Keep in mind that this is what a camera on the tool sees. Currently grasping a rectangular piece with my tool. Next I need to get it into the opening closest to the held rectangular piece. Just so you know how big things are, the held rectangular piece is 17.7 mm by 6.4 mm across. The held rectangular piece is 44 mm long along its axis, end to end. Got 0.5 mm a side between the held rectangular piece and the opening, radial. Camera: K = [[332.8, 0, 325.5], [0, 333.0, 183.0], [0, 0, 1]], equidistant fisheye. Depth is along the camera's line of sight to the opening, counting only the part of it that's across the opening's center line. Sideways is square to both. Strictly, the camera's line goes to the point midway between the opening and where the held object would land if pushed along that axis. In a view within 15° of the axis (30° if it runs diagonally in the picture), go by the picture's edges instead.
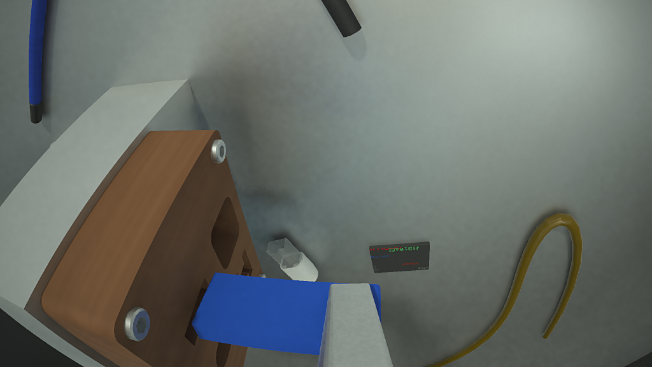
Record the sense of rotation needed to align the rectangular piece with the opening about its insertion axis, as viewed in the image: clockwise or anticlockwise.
anticlockwise

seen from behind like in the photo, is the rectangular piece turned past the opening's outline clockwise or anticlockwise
clockwise

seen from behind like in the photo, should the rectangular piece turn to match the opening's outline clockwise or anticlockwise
anticlockwise

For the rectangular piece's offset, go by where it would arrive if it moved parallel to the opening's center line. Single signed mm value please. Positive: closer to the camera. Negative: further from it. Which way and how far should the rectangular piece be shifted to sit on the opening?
-6.0

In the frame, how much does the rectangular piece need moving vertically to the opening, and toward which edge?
2.4 mm, toward the bottom edge
